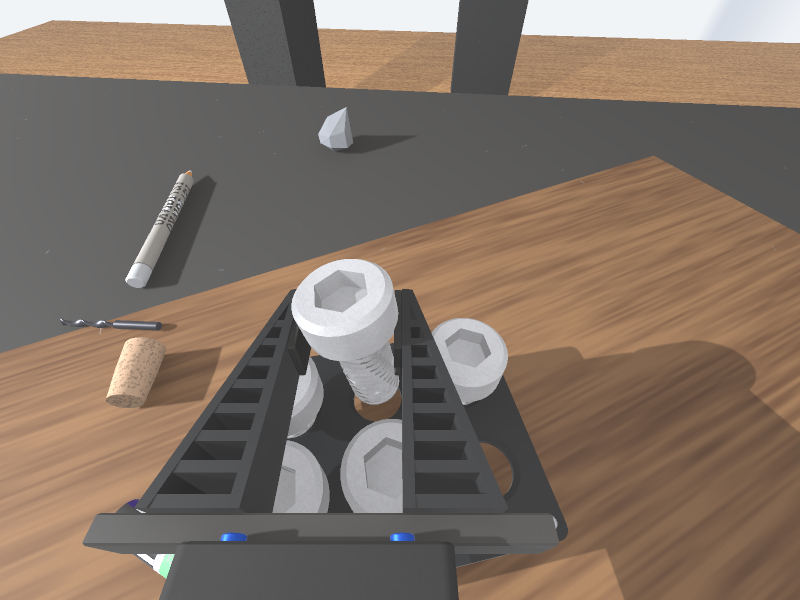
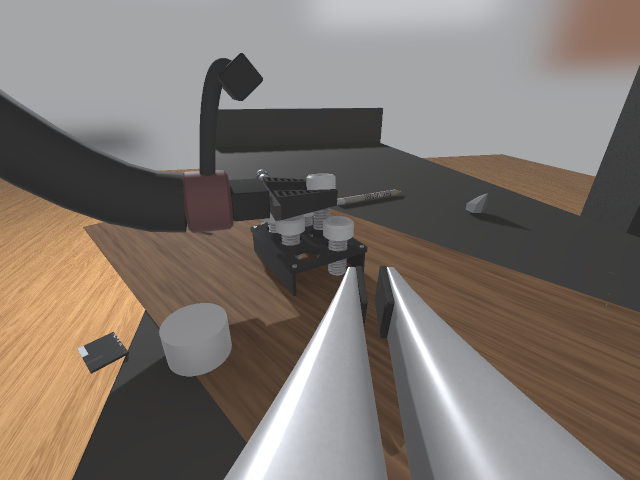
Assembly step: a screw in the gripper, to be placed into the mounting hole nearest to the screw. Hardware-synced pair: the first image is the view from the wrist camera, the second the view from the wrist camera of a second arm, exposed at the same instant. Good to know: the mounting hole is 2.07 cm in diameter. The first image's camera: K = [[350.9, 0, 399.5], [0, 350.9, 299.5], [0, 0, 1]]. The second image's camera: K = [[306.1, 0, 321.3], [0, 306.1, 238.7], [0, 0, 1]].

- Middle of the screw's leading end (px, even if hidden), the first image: [376, 383]
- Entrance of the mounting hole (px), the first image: [377, 395]
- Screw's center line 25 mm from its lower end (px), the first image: [364, 351]
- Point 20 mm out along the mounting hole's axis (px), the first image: [374, 373]
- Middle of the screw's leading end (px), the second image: [322, 227]
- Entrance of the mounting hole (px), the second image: [319, 233]
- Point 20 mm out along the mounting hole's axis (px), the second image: [319, 216]
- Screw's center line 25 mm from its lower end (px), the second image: [321, 205]
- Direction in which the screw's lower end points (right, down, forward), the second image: [0.02, 0.95, 0.31]
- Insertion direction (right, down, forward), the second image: [0.00, 0.90, 0.43]
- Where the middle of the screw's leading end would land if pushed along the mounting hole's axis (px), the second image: [322, 232]
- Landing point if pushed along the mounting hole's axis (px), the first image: [377, 390]
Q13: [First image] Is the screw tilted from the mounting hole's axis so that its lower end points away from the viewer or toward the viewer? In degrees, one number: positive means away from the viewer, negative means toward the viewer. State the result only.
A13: -2
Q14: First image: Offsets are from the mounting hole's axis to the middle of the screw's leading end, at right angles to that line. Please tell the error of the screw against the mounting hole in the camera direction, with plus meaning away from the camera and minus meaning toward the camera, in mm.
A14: +3 mm
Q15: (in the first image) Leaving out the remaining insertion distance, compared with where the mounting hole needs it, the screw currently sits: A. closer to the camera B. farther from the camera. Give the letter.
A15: B
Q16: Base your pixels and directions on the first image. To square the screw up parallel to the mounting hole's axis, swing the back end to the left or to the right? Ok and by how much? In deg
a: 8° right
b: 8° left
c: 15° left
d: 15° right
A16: a
